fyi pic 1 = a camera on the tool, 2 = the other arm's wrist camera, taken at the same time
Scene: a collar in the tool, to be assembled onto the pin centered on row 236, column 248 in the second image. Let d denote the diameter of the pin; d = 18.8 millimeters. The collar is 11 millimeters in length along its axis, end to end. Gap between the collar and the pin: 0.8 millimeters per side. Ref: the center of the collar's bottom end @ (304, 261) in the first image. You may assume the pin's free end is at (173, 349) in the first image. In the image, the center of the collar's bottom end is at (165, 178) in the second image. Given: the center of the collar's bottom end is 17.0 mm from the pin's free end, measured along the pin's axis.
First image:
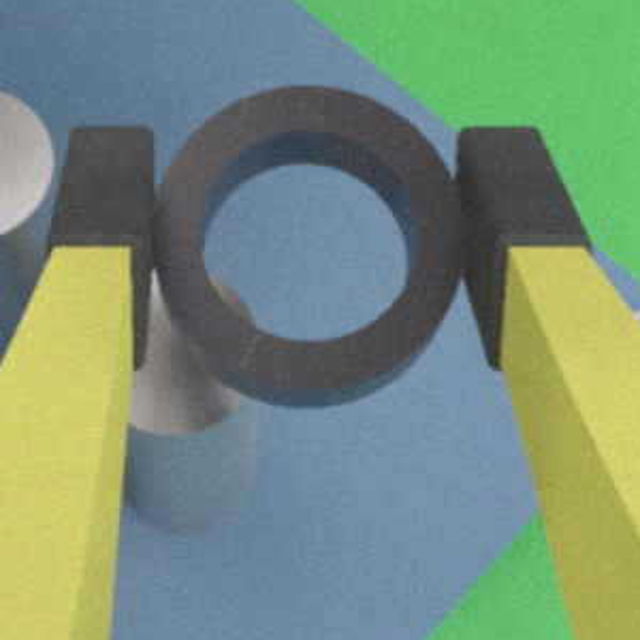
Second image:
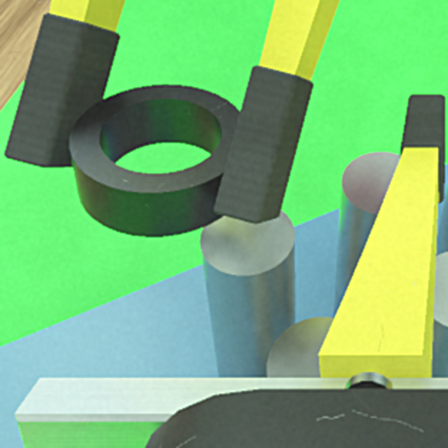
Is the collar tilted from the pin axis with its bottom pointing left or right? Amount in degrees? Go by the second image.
3° left
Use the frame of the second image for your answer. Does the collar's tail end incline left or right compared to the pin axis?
right
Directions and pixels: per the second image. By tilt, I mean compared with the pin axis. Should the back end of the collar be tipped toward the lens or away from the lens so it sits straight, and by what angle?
Toward the lens, 5°
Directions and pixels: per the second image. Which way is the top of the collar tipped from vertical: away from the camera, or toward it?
away
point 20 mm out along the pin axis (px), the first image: (166, 291)
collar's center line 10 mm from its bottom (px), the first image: (308, 236)
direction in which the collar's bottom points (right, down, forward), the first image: [0.01, 0.30, 0.95]
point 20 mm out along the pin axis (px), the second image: (243, 170)
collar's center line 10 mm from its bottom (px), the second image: (162, 137)
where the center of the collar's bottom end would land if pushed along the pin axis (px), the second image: (175, 234)
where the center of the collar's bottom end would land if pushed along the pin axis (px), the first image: (298, 313)
